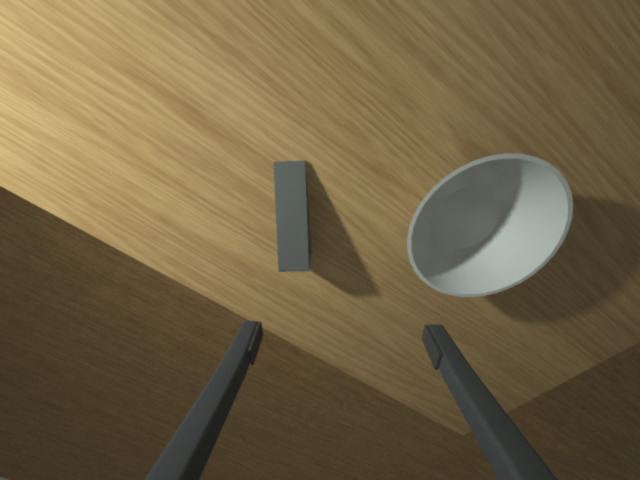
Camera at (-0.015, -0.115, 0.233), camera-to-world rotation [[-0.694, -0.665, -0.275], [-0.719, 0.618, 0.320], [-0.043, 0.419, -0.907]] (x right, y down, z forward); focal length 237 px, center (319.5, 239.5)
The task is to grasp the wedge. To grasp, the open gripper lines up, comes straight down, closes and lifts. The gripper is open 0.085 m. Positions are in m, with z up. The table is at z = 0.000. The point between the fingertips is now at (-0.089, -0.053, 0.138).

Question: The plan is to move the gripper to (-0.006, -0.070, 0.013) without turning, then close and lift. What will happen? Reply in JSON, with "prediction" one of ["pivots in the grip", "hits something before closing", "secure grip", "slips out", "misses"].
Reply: {"prediction": "misses"}
